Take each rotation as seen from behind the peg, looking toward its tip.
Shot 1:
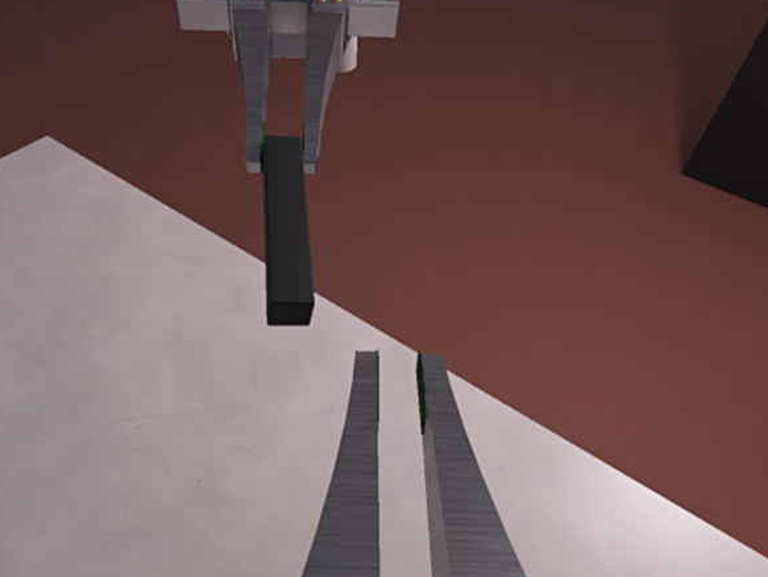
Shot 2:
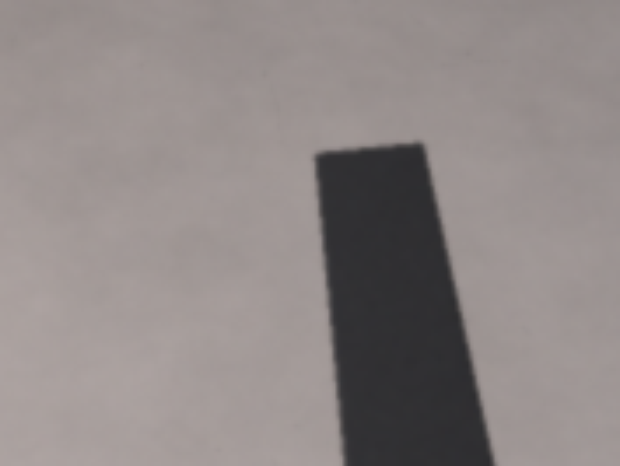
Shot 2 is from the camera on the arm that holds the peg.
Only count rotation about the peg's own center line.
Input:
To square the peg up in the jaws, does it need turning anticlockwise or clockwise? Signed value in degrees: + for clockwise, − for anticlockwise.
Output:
+6

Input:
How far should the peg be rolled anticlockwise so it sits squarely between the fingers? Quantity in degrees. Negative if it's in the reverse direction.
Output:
-6
